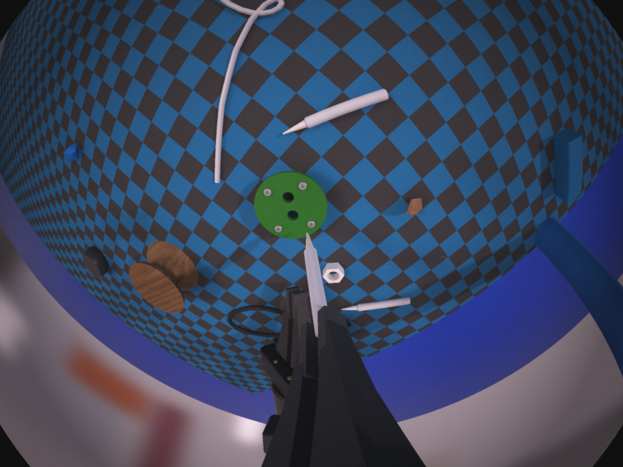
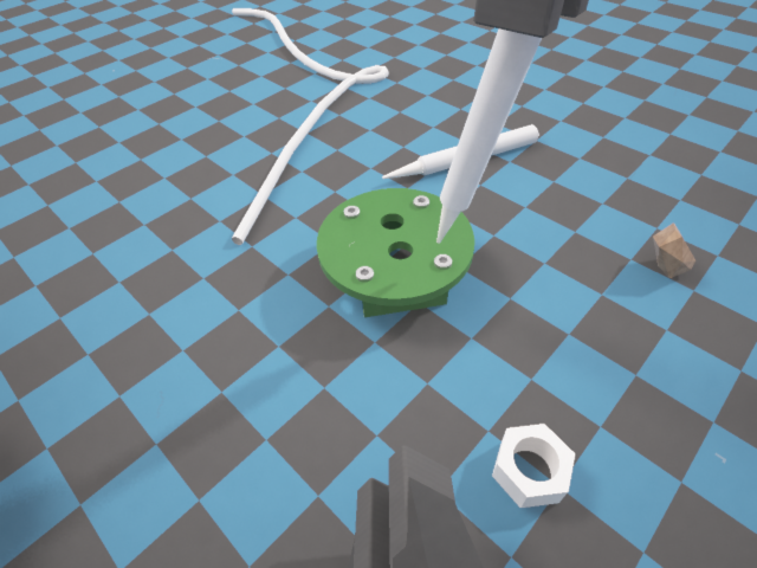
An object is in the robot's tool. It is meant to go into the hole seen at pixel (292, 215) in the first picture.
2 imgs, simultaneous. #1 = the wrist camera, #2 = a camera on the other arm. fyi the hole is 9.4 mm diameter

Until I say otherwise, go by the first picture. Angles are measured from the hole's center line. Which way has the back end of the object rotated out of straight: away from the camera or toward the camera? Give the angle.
Away from the camera, 6°
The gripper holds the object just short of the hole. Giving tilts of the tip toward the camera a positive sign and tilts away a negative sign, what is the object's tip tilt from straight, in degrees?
+6°
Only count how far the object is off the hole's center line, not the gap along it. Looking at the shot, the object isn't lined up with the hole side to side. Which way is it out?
Right
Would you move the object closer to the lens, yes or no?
Yes
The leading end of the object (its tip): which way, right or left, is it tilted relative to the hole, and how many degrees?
Left, 11°
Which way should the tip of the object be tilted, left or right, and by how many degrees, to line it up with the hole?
Right, 11 degrees
